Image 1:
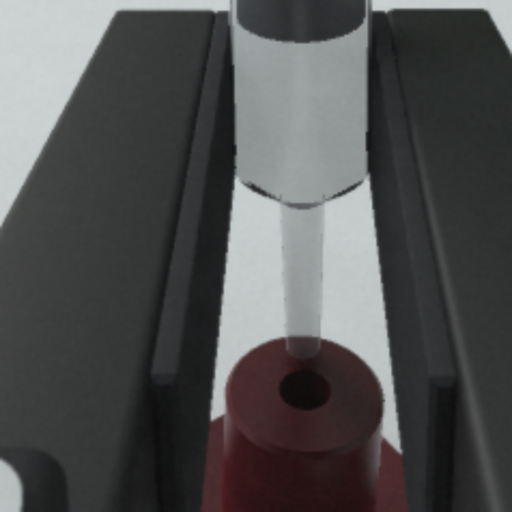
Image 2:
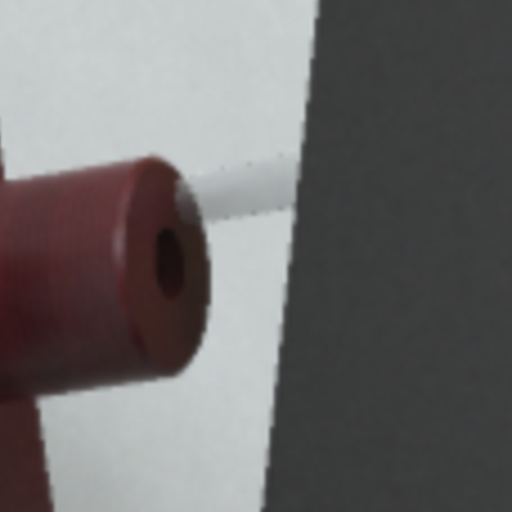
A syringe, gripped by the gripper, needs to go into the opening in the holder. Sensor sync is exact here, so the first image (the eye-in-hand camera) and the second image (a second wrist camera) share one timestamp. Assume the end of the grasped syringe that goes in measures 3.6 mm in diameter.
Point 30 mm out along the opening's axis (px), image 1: (325, 45)
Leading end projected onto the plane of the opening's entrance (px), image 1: (302, 354)
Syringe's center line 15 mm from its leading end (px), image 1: (301, 188)
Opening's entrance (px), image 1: (304, 389)
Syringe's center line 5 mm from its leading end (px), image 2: (261, 186)
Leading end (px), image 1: (303, 346)
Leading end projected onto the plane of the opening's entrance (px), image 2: (175, 203)
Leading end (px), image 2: (187, 201)
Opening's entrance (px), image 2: (169, 263)
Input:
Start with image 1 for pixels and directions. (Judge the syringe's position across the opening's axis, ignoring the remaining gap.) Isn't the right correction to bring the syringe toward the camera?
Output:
Yes
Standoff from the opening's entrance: 0.8 mm
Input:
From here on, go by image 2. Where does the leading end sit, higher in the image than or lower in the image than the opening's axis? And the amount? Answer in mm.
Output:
3.4 mm higher
